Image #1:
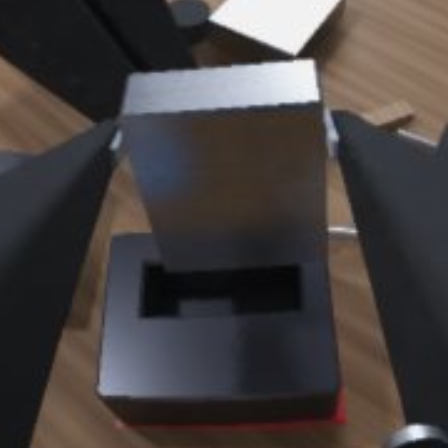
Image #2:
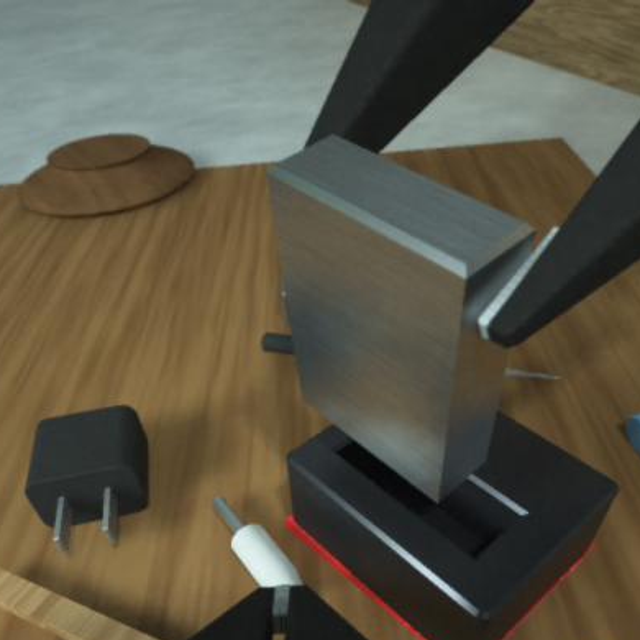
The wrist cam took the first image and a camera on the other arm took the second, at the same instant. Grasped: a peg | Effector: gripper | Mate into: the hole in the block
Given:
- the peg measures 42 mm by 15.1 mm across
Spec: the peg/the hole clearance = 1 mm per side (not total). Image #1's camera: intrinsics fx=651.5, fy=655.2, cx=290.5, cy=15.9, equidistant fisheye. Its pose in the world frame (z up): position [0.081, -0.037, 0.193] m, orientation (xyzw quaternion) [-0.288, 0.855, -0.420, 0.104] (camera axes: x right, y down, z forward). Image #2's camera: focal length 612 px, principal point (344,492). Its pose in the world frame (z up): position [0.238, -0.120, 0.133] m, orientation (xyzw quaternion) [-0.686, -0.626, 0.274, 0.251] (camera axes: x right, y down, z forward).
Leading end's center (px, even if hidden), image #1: (246,246)
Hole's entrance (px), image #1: (221,286)
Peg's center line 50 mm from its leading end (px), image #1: (222,106)
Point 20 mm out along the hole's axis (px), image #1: (212,250)
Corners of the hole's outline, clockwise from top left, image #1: (145,262), (298,255), (303,309), (141,315)
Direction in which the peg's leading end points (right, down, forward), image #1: [0.05, 0.83, 0.56]
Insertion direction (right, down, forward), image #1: [0.02, 0.77, 0.63]
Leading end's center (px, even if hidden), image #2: (389,432)
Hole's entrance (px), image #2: (425,479)
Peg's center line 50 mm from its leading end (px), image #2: (390,224)
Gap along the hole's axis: 13.2 mm
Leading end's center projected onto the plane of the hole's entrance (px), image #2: (386,471)
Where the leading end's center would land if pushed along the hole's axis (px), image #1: (249,270)
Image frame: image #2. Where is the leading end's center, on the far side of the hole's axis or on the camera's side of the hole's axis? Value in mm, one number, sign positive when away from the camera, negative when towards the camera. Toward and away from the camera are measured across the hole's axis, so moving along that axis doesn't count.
1.3
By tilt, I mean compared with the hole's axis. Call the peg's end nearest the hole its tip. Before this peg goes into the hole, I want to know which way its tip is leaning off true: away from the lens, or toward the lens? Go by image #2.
Away from the lens
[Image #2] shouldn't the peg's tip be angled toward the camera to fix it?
yes
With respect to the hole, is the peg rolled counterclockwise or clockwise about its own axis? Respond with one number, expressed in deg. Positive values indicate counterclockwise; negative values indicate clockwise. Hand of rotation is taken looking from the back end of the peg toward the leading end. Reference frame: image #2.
0
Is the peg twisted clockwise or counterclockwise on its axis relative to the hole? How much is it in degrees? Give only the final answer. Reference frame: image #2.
0 degrees
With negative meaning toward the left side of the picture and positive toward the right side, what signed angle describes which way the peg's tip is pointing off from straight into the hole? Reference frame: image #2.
+2°
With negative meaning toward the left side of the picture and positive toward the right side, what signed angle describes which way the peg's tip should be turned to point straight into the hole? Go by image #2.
-2°
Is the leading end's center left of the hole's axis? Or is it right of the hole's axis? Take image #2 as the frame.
Left
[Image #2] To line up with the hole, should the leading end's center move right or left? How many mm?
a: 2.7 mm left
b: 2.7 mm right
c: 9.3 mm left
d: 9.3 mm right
d
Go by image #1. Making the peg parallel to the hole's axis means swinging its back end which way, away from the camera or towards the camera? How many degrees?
Towards, 6 degrees
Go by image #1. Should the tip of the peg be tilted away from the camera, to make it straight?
Yes
